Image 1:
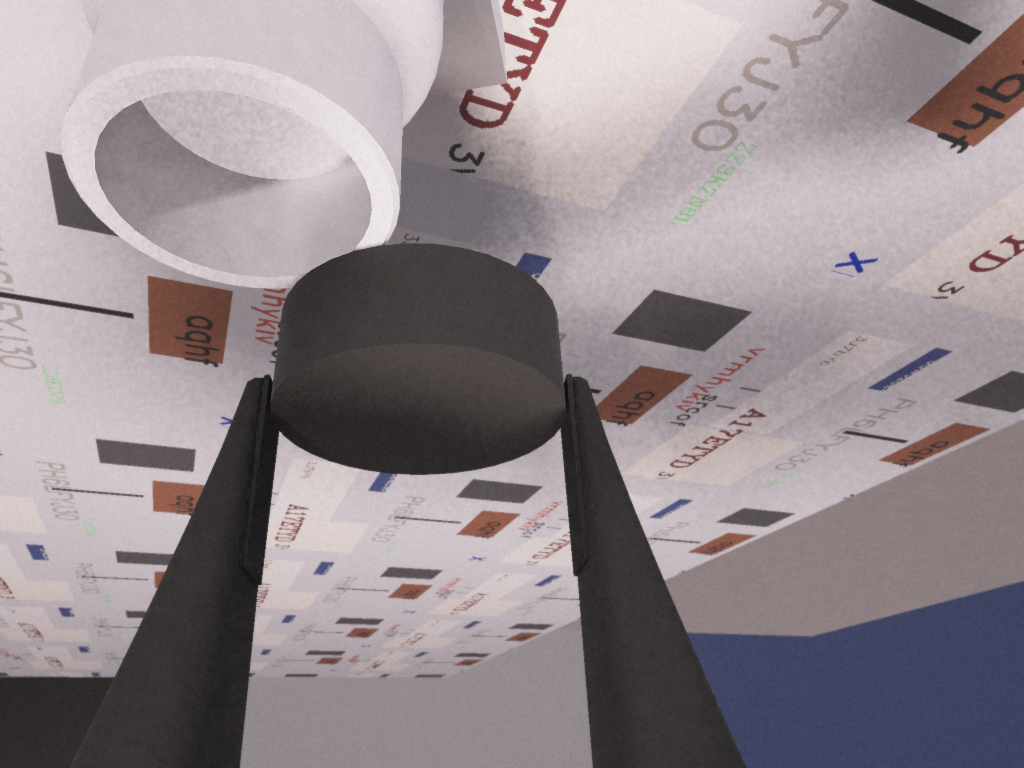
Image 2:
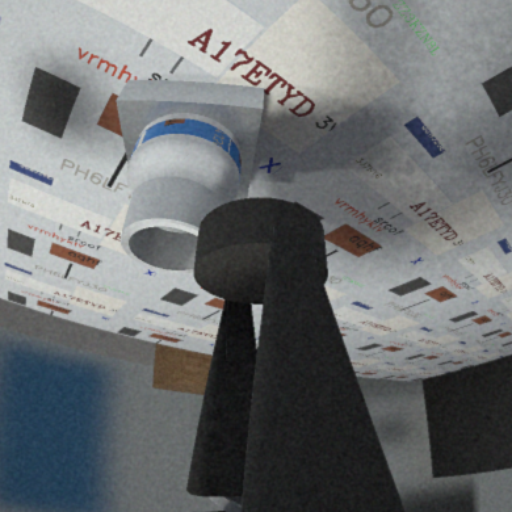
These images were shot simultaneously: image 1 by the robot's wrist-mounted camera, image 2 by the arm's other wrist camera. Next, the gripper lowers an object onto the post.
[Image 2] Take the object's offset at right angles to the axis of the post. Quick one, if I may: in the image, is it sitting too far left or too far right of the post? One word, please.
right

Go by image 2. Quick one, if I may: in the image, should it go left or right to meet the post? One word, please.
left

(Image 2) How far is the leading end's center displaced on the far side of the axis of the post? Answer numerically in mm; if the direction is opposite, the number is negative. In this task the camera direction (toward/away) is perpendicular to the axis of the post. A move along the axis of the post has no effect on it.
-15.8

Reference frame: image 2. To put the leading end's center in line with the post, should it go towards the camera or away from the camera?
Away
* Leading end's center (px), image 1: (422, 330)
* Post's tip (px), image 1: (240, 198)
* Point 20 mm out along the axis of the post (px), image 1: (216, 333)
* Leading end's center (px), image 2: (261, 237)
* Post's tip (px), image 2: (169, 250)
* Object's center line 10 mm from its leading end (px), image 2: (260, 262)
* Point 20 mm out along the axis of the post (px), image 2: (162, 299)
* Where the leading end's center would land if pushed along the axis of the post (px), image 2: (261, 236)
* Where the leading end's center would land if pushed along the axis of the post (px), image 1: (422, 329)

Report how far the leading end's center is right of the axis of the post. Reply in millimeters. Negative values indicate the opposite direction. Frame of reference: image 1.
26.3

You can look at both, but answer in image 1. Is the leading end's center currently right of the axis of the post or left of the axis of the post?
Right

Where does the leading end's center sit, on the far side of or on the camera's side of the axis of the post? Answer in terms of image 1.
Far side

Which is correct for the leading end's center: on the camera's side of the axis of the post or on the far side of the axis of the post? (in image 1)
Far side
